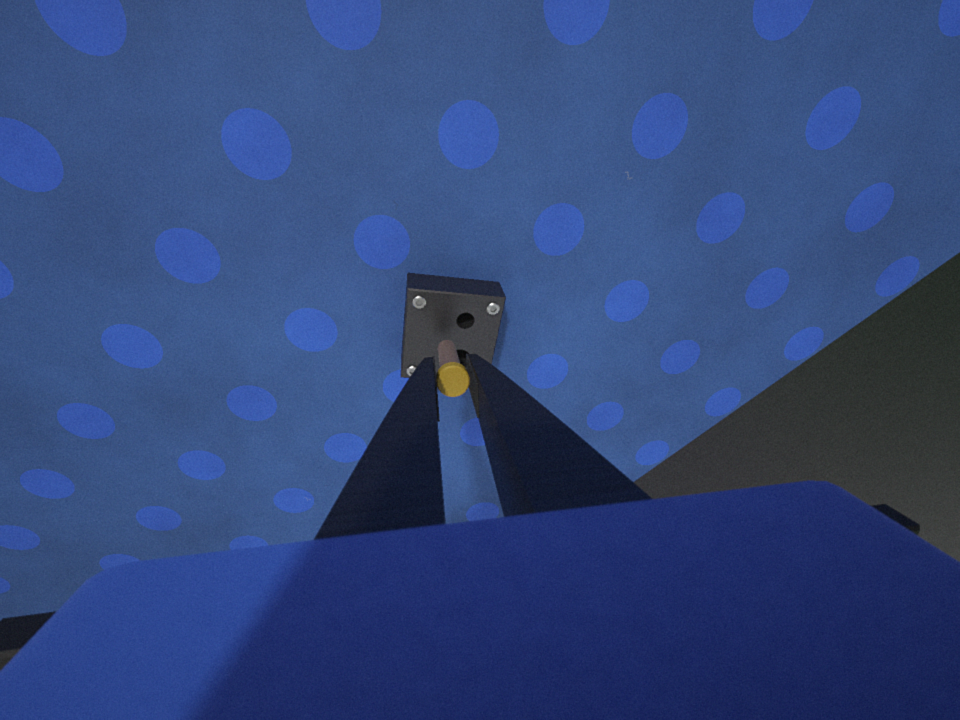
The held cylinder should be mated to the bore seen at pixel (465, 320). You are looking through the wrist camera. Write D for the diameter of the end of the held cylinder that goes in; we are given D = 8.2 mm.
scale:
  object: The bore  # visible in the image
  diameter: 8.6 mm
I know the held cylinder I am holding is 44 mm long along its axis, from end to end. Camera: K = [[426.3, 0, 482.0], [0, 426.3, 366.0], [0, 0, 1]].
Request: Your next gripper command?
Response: Swing the held cylinder's back end 16° farther from the camera, pivoting on its tip. Move the held cylinder 11.0 mm right and 6.8 mm closer to the camera. Then slide it straight in.
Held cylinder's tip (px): (446, 348)
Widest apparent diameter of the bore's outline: 18 px
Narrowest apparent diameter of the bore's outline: 16 px
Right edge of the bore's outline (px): (474, 319)
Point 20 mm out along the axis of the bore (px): (470, 342)
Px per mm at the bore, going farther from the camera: 1.9
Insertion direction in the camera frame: [-0.15, -0.56, 0.81]
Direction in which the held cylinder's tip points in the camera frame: [-0.13, -0.31, 0.94]
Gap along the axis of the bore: 10.2 mm
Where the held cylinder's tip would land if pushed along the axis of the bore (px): (444, 337)
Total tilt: 16°
